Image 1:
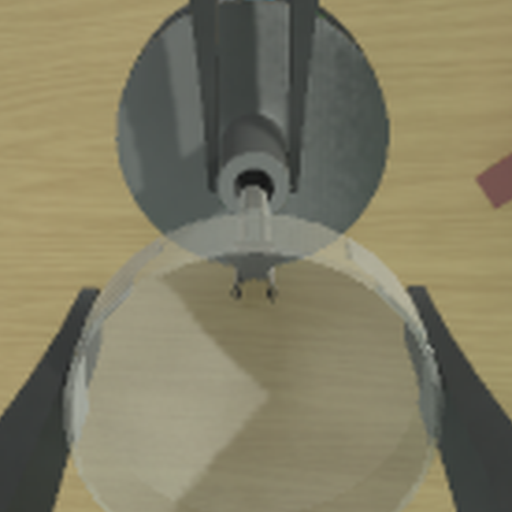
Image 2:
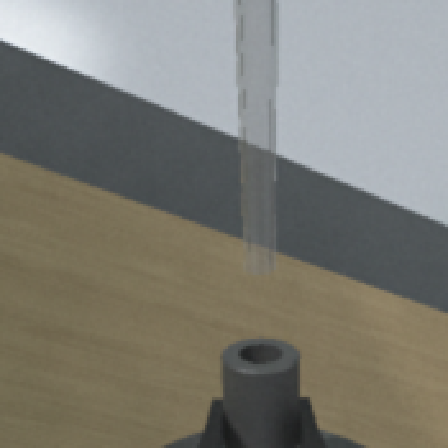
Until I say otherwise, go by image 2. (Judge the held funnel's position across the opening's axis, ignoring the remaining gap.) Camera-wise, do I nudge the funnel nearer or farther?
farther

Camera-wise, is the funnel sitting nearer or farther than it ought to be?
nearer
